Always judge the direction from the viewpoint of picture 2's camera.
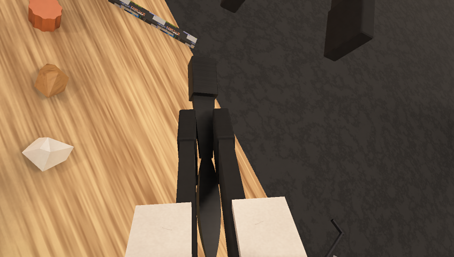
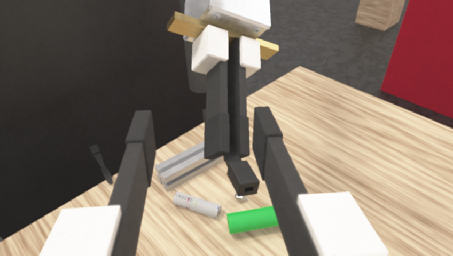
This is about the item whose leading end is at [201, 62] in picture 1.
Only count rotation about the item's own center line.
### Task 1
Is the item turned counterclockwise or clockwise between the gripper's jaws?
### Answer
counterclockwise

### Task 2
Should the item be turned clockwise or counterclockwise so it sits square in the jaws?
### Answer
clockwise
